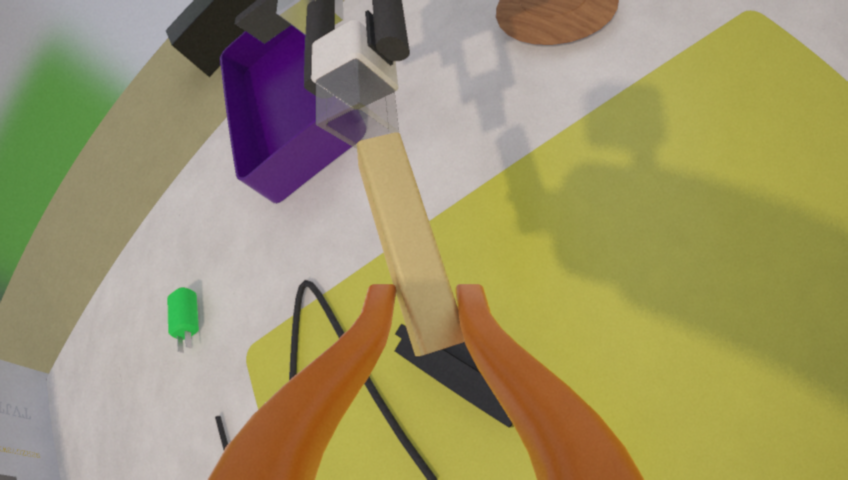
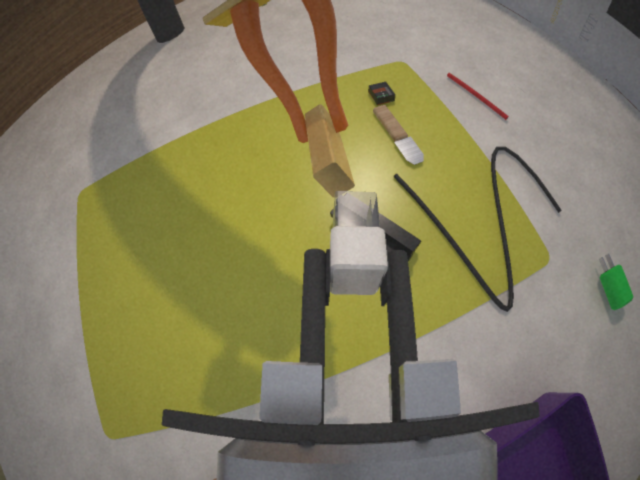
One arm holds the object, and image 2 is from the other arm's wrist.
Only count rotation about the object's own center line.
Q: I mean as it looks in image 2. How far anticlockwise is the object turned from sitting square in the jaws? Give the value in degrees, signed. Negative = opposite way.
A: 7
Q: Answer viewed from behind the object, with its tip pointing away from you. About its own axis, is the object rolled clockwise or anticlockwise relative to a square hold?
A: Clockwise
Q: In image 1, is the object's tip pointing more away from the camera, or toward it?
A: Away
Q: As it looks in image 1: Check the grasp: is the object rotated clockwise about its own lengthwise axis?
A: Yes
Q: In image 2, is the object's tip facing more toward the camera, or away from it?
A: Toward
